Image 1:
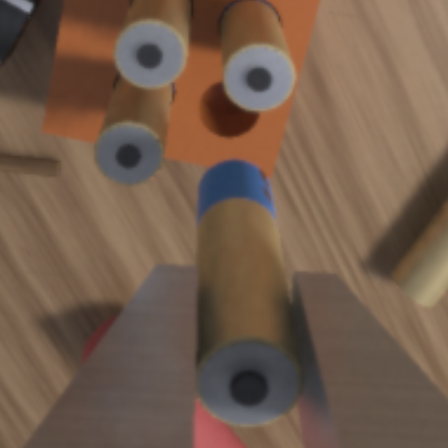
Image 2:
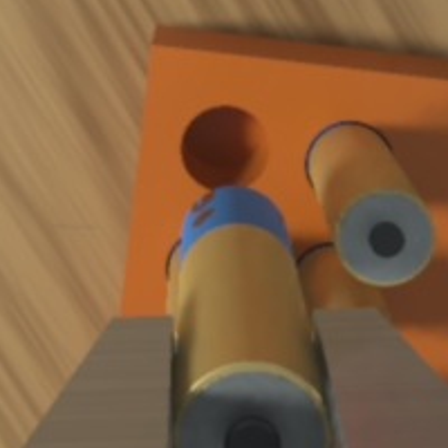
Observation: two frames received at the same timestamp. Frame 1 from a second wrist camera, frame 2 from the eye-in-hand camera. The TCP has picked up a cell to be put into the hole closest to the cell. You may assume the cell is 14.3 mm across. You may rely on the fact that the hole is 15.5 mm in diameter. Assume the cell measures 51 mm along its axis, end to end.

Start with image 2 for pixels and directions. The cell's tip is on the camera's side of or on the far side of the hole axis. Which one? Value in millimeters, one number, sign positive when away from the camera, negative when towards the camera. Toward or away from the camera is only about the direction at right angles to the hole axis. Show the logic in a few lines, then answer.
Image 2: tip at (234, 236), hole at (225, 149)
Image 1: tip at (234, 191), hole at (229, 109)
Let g be the gap along the axis, d the offset away from image 2's camera, and s the offset to the right in image 2
s ≈ 0.1 mm
In image 2 it looks 11.6 mm out along the axis: 0.28 g + 0.96 d = 11.6
In image 1 it looks 16.0 mm out along the axis: 0.39 g - 0.92 d - 0.06 s = 16.0
Solving: g = 41.2 mm, d = 0.1 mm
So: 0.1

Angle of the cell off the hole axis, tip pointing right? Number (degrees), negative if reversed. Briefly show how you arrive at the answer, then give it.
Tip at (234, 236)
30 mm back along its center line: (243, 337)
If it were straight, that would be at (244, 338)
The difference has a component of 1.3 px left
At about 9.37 px/mm, that's 1.3 / 9.37 = 0.1 mm
Its tail end leans asin(0.1 / 30) = 0° that way
So: 0

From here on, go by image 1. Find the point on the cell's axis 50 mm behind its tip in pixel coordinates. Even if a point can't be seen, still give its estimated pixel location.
(248, 384)

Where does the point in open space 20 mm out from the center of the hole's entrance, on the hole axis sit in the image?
(231, 143)

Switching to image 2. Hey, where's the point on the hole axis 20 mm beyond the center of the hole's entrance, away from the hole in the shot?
(228, 185)

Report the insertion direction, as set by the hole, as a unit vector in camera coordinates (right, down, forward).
[0.02, -0.10, 1.00]

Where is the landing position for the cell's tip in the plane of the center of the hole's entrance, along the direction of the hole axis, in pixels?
(225, 149)

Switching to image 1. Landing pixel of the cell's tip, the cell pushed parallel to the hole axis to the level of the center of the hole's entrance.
(228, 108)
